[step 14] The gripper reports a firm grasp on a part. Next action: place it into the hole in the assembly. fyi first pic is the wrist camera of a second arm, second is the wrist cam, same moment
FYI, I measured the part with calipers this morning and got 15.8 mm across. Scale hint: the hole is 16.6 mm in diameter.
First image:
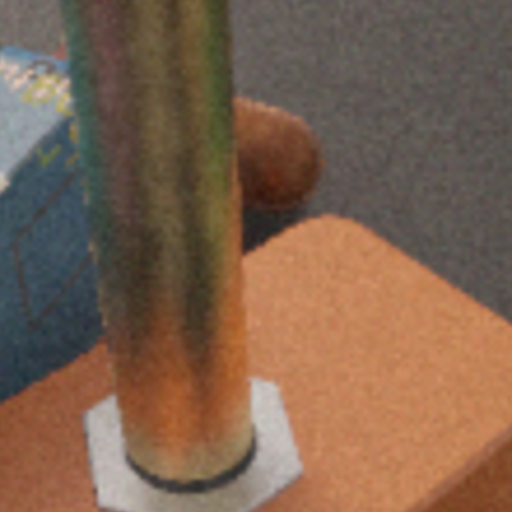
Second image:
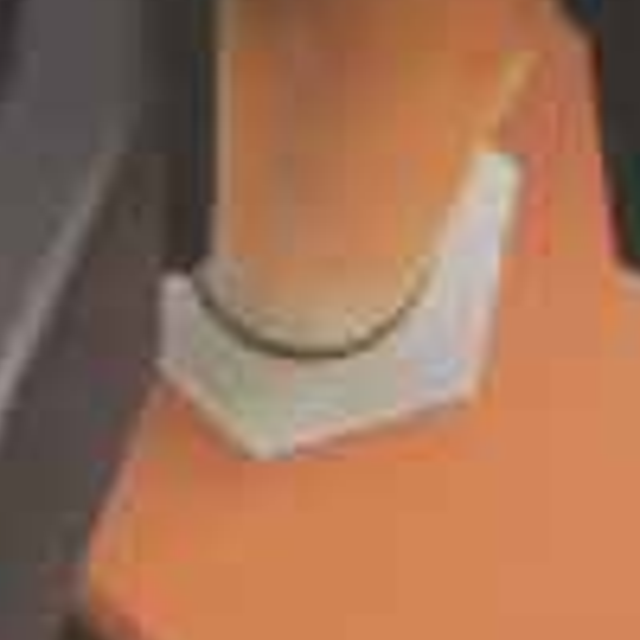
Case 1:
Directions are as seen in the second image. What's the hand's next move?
It's lined up and straight, so push it straight in.
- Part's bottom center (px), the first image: [187, 429]
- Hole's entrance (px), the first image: [190, 440]
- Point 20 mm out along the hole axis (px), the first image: [176, 327]
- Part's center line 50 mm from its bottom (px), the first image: [152, 93]
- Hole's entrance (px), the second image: [307, 227]
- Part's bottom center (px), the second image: [311, 220]
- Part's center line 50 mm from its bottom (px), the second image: [354, 56]
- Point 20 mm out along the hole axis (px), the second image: [321, 172]
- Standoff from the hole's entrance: 2.0 mm
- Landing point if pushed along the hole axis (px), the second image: [309, 225]
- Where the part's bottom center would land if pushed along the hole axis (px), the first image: [188, 439]
